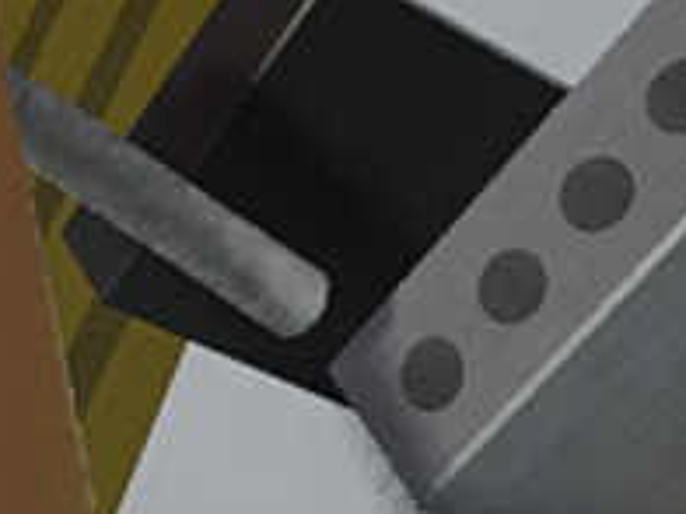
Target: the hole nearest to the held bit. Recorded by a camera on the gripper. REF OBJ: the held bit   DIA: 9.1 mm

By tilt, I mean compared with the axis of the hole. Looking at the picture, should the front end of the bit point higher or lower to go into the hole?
higher
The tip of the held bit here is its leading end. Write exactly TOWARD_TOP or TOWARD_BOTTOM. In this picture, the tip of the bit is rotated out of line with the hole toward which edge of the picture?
TOWARD_BOTTOM
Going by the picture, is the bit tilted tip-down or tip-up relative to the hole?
tip-down
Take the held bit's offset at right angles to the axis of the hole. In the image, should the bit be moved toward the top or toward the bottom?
Bottom
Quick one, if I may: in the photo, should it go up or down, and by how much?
Down, 1 mm
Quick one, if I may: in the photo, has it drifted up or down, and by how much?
Up, 1 mm
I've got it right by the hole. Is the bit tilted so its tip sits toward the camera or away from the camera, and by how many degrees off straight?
Tip toward the camera, 14°
